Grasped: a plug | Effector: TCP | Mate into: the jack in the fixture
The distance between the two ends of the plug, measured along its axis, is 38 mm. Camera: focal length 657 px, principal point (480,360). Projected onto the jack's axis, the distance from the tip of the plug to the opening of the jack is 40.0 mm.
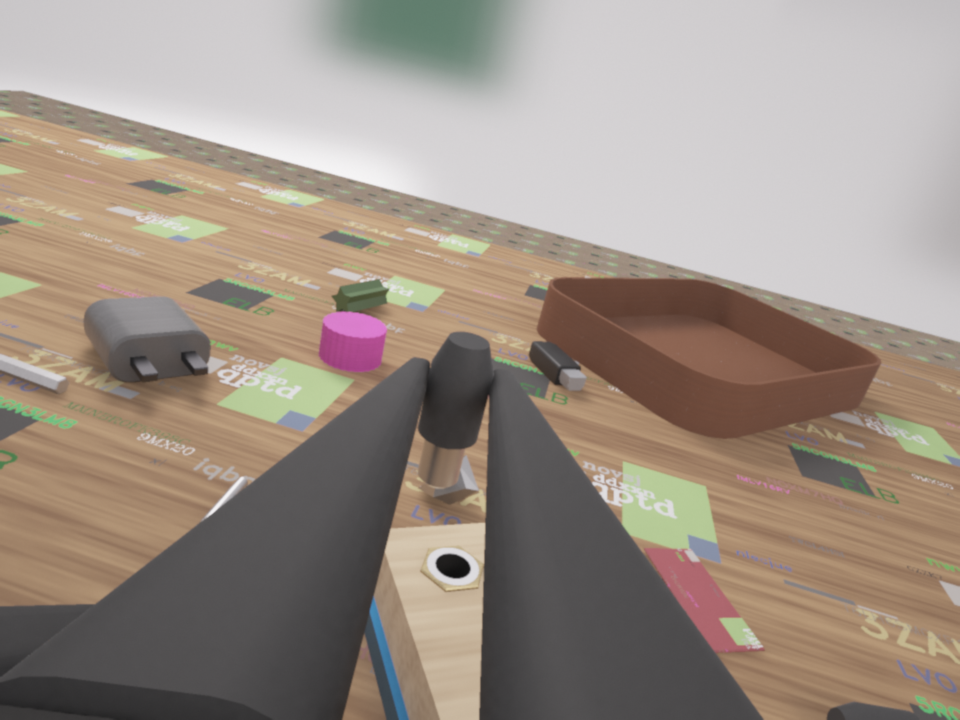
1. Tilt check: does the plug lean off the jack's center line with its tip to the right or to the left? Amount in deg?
0 degrees
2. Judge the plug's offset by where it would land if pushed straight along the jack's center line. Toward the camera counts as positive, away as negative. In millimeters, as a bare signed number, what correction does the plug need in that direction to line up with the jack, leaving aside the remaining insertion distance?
-17.8
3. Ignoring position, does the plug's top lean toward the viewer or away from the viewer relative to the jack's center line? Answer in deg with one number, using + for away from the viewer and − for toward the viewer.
-1
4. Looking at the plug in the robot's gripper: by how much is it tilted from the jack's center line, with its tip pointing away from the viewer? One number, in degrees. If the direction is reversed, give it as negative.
+1
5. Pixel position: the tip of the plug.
(436,479)
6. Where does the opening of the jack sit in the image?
(453,565)
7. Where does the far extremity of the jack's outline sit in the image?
(455,554)
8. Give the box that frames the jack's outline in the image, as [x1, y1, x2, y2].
[435, 553, 470, 579]
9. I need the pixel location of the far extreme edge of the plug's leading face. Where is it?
(439,472)
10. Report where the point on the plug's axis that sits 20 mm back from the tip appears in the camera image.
(452,410)
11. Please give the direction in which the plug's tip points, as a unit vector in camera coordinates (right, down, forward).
[-0.22, 0.89, 0.40]
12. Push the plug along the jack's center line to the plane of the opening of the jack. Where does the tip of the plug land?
(408,600)
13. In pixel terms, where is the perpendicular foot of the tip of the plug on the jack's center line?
(482,453)
